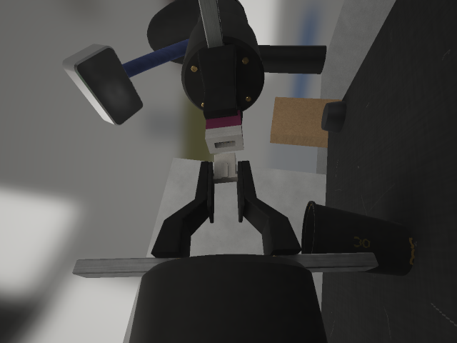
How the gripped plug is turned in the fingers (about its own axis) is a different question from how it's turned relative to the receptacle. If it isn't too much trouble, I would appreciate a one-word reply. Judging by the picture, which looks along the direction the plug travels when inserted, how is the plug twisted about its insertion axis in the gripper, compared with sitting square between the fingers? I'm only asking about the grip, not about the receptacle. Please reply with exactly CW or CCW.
CCW
